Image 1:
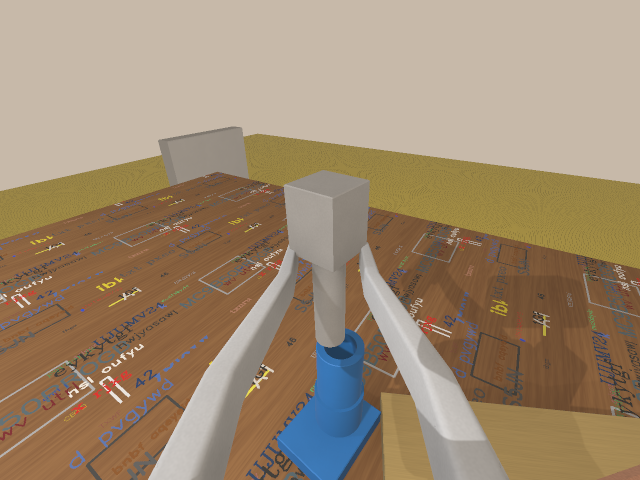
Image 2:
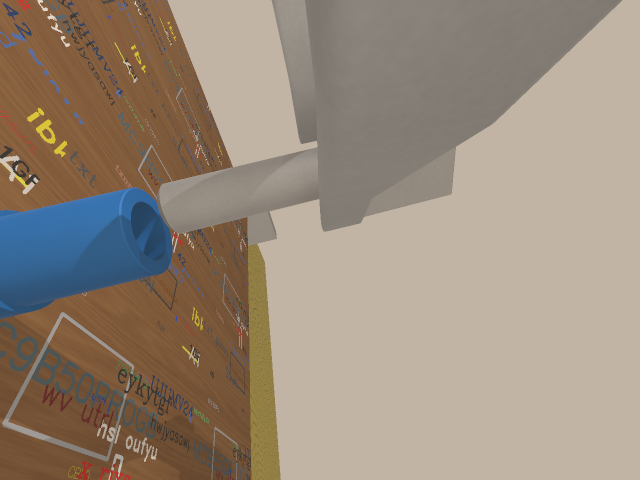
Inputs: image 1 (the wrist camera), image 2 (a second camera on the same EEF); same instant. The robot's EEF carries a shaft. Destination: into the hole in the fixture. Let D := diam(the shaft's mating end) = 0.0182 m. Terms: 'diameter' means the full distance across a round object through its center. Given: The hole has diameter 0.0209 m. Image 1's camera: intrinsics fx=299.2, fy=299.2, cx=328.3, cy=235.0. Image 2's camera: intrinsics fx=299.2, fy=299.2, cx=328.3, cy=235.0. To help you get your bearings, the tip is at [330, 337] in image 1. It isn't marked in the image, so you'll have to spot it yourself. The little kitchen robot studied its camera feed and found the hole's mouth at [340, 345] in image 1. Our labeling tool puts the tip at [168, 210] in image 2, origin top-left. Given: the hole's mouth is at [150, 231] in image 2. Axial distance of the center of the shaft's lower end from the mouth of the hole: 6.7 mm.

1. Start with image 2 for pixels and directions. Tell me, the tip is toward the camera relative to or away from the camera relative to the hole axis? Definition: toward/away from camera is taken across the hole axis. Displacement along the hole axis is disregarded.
away
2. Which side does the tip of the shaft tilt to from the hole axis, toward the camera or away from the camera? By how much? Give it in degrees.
0°
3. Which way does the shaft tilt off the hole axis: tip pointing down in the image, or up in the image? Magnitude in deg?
1° down
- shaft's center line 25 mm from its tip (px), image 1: [329, 306]
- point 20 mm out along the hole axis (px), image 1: [341, 322]
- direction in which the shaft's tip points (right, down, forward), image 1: [0.02, 0.88, 0.48]
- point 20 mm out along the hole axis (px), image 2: [207, 217]
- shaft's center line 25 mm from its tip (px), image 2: [238, 193]
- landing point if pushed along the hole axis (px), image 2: [149, 214]
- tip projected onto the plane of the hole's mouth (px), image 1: [330, 345]
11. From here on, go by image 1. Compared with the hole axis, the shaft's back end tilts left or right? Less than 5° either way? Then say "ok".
ok
